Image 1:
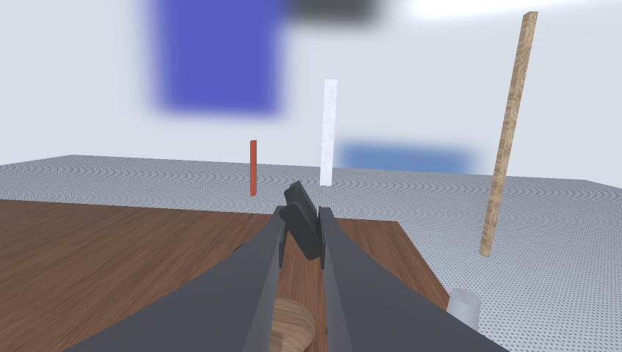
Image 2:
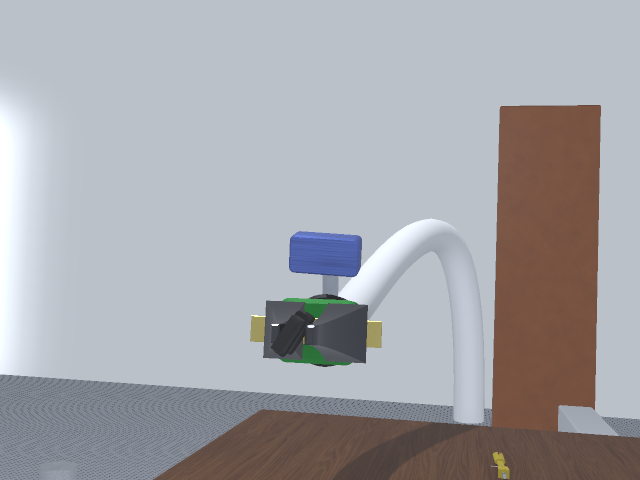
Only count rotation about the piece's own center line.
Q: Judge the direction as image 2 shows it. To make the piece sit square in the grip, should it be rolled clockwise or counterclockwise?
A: Counterclockwise
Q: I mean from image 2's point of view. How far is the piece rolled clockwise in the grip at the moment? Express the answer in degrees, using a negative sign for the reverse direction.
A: 31
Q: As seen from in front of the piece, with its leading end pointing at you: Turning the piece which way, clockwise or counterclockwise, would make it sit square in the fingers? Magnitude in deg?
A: Counterclockwise, 31 degrees
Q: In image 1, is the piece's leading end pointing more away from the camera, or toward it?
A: Away
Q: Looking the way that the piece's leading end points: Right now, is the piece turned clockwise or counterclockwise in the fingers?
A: Counterclockwise
